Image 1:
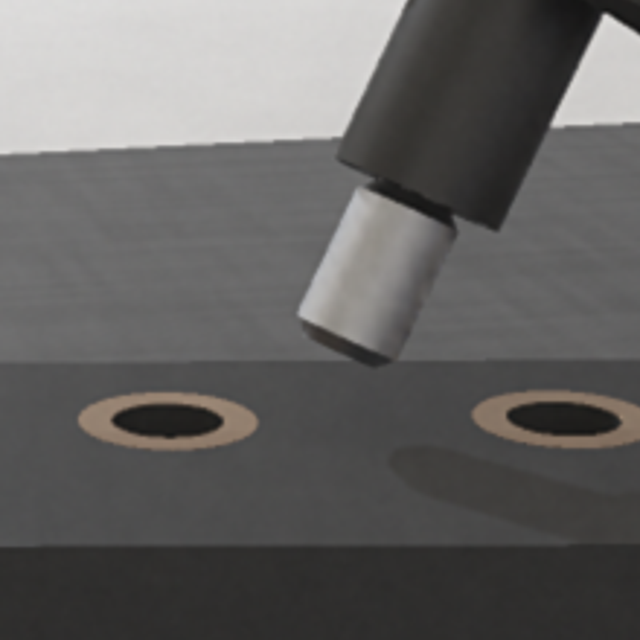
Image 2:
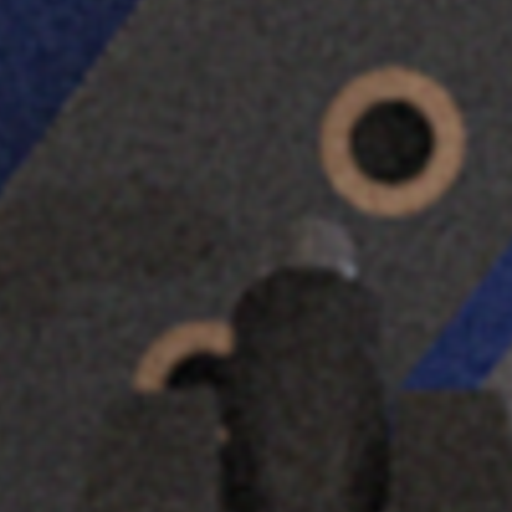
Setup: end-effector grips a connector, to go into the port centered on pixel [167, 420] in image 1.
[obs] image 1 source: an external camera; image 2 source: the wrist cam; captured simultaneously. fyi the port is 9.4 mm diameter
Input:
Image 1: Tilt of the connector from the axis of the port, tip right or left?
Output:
Left
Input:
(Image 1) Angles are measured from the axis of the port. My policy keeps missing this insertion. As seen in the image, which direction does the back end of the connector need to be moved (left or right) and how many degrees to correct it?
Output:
Left, 23 degrees
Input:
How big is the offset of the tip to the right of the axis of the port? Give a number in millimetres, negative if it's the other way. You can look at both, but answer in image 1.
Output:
13.9
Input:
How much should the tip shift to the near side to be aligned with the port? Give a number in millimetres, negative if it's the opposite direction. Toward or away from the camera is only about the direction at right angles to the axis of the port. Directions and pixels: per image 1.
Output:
-0.3
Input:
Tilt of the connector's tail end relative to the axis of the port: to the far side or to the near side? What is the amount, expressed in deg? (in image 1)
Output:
Far side, 15 deg
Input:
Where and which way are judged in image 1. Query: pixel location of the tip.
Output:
[339, 352]
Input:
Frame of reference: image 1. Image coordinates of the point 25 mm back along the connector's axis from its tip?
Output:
[475, 68]
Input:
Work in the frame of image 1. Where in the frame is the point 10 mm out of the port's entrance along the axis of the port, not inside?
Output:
[170, 305]
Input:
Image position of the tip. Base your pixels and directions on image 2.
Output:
[307, 247]
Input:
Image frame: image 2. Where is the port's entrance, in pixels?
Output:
[392, 142]
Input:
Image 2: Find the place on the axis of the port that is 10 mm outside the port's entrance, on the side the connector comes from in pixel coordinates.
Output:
[408, 149]
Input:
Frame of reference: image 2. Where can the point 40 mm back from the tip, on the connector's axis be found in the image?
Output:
[307, 509]
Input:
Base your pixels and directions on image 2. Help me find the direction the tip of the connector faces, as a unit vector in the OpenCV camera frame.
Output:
[0.00, -0.64, 0.76]
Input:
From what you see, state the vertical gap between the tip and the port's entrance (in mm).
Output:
6.4 mm
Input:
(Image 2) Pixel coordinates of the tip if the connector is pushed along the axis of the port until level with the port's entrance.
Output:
[300, 239]
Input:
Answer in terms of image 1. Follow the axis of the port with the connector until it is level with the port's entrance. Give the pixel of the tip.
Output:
[336, 426]
